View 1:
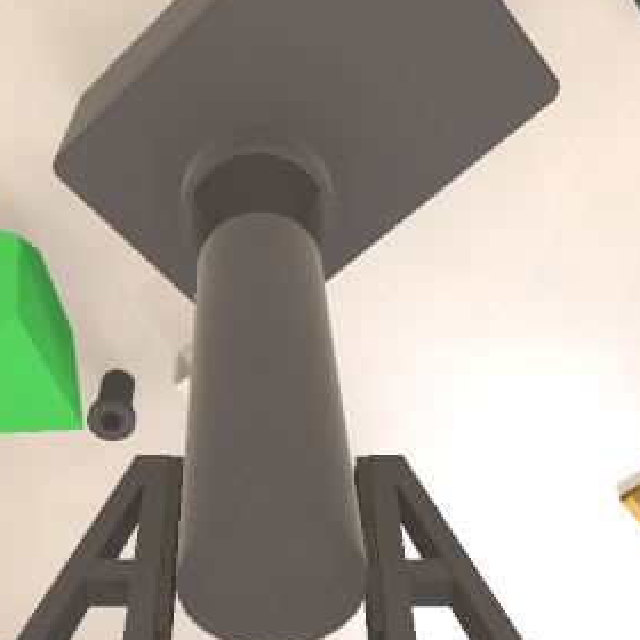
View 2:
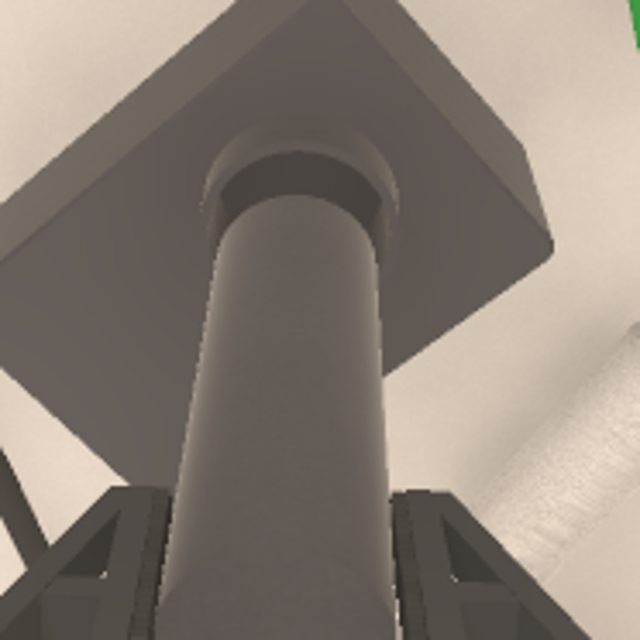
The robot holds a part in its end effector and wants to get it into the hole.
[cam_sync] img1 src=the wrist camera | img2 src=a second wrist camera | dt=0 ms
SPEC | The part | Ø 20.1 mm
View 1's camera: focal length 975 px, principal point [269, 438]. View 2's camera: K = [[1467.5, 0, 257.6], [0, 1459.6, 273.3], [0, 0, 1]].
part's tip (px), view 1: [259, 269]
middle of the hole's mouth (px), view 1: [257, 222]
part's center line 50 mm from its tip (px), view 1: [267, 458]
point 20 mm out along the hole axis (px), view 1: [259, 274]
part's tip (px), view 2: [295, 268]
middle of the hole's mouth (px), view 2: [298, 235]
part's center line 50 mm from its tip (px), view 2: [283, 497]
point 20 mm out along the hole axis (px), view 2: [295, 303]
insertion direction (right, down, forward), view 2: [0.05, -0.45, 0.89]
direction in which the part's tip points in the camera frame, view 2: [0.05, -0.44, 0.90]
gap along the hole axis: 0.014 m
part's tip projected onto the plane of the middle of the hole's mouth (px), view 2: [298, 221]
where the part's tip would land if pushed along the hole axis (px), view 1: [258, 232]

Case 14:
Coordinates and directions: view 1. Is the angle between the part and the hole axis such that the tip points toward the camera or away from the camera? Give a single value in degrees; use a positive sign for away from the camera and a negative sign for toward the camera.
-1

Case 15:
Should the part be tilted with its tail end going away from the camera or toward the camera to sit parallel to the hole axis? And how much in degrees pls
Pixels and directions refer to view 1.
toward, 1°

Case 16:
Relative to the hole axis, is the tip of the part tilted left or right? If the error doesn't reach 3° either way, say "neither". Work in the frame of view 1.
neither

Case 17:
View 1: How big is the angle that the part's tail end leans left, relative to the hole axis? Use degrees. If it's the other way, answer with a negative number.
0

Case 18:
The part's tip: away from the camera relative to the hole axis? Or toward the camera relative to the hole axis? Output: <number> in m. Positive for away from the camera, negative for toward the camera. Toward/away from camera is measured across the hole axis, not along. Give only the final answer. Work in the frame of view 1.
+0.002

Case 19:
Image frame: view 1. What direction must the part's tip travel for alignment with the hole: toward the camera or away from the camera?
toward
